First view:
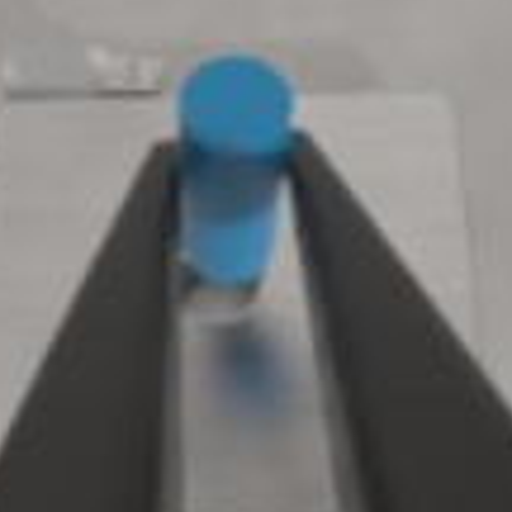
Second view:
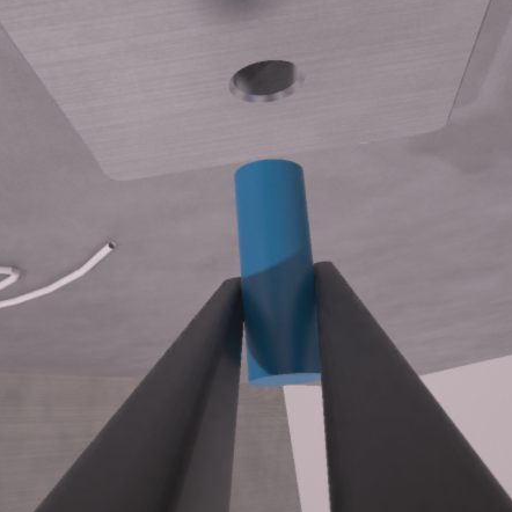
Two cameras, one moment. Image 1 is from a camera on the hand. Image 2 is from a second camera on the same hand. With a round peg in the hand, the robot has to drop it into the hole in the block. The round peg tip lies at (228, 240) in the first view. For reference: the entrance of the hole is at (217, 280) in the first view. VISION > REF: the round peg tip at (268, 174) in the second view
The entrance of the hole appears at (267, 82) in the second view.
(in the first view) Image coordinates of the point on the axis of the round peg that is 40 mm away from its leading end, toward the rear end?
(235, 115)
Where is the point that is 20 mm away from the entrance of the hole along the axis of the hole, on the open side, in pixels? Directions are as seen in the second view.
(280, 162)
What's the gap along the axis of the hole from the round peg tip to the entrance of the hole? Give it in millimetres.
24 mm
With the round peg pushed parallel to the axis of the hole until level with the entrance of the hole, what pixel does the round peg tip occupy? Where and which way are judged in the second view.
(253, 77)
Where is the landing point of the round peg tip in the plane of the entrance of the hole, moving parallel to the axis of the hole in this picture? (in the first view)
(234, 295)
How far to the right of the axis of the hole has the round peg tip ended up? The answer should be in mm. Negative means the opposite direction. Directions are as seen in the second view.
-3
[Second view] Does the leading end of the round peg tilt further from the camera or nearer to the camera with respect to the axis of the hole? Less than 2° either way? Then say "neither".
neither
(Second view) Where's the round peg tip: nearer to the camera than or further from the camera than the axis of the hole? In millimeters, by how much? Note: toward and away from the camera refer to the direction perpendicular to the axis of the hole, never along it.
nearer, 3 mm
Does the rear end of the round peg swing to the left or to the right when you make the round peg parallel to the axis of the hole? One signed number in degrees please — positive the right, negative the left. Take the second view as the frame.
4
